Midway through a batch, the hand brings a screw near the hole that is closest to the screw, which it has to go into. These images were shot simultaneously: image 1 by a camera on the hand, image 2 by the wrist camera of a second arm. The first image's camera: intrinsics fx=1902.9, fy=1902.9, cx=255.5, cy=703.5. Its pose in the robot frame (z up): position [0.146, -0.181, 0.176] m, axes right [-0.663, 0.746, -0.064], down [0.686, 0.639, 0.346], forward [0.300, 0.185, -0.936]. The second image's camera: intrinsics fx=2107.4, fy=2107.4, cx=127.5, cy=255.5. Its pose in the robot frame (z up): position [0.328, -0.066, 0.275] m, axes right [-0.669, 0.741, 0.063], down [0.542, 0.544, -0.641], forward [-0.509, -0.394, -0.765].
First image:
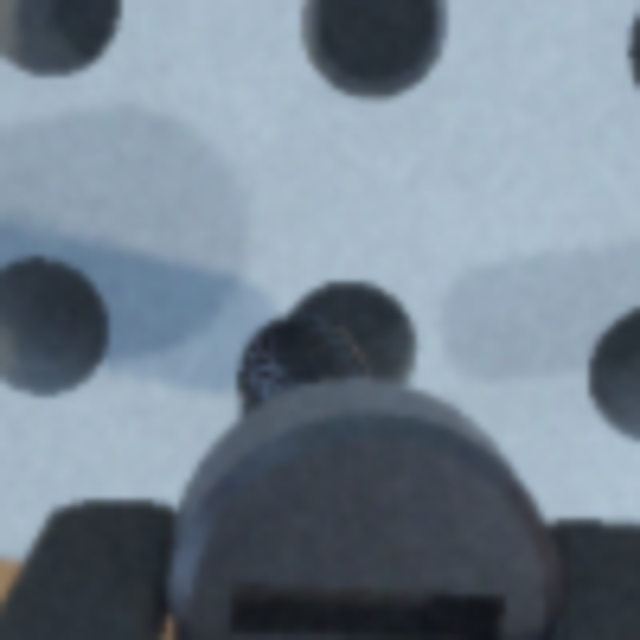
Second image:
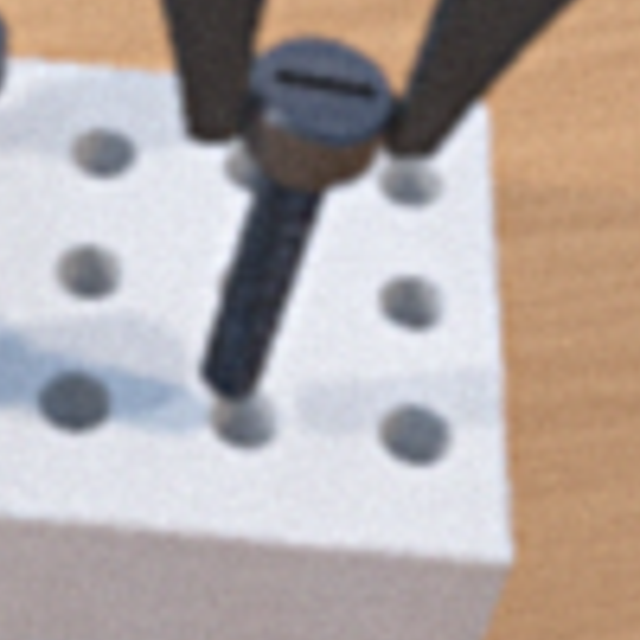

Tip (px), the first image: [299, 374]
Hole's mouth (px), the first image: [347, 350]
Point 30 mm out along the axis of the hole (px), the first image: [339, 426]
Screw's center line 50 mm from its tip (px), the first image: [348, 548]
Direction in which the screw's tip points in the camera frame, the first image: [-0.03, -0.35, 0.94]
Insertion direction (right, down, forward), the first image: [0.06, -0.35, 0.94]
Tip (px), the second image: [228, 376]
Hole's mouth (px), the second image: [245, 418]
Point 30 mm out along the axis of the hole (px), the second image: [268, 293]
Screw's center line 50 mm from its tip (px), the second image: [304, 147]
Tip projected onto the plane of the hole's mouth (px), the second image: [221, 418]
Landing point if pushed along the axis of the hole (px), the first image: [305, 351]

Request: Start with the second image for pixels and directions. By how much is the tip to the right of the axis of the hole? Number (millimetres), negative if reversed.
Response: -3.5

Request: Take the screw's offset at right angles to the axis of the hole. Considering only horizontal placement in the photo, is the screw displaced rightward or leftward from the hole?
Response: It's displaced leftward.

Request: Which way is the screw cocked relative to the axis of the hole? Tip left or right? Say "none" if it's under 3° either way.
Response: Left

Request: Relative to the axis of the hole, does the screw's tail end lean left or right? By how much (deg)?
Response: Right, 5.4°

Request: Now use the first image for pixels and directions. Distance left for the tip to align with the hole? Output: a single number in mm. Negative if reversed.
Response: -3.6

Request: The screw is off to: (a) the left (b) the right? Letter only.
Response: a
